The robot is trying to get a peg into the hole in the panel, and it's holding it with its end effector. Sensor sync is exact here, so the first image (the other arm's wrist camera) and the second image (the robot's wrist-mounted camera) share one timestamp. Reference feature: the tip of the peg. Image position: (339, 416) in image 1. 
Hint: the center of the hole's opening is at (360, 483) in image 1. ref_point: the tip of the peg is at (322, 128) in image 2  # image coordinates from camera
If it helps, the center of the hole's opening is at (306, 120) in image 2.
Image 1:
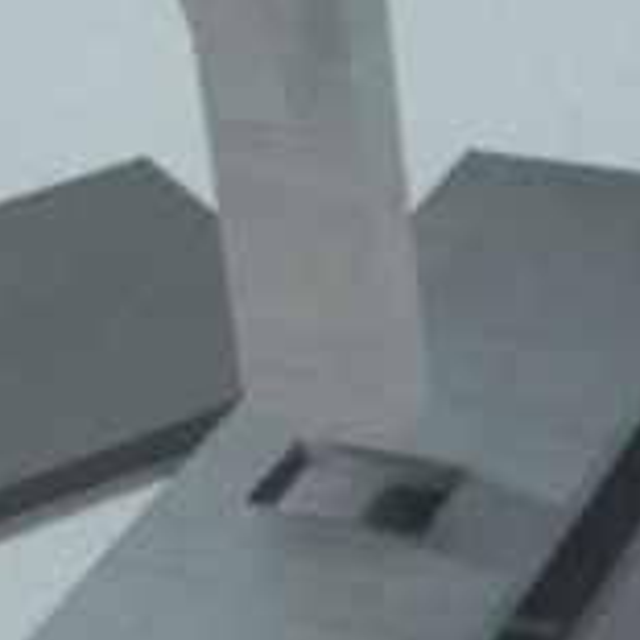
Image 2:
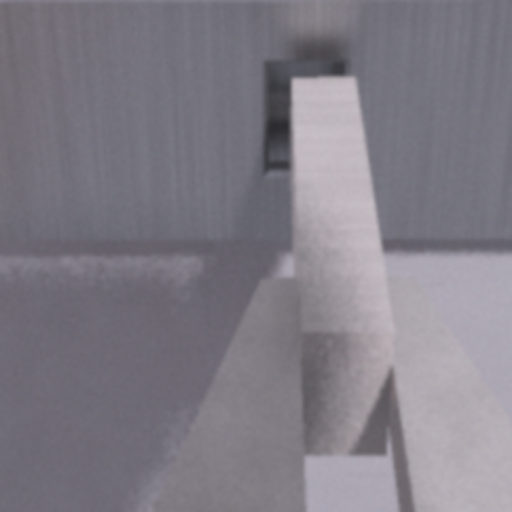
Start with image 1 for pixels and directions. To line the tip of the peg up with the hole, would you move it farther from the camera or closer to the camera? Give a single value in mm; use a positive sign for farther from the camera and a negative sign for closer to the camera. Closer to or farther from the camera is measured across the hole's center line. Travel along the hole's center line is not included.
-3.2
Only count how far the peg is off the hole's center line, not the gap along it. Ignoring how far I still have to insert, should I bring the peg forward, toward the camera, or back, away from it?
I should bring it forward.
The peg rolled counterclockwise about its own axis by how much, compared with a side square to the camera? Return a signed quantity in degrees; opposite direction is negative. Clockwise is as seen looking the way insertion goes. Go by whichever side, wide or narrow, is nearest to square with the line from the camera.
-29
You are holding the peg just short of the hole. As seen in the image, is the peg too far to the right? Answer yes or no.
No
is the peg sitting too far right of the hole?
no
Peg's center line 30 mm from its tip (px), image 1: (308, 166)
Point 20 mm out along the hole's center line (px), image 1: (340, 323)
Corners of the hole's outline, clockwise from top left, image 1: (302, 441), (465, 468), (420, 528), (254, 499)
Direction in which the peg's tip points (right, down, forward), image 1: [0.03, 0.86, 0.51]
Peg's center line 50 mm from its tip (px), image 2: (343, 375)
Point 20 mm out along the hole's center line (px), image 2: (310, 194)
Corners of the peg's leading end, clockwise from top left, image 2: (291, 77), (355, 77), (351, 176), (291, 176)
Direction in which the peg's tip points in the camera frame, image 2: [0.00, -0.44, 0.90]
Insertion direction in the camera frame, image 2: [0.00, -0.44, 0.90]
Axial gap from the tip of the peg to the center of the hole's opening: 6.8 mm
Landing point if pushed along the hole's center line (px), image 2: (320, 105)
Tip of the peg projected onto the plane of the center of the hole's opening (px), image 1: (346, 469)
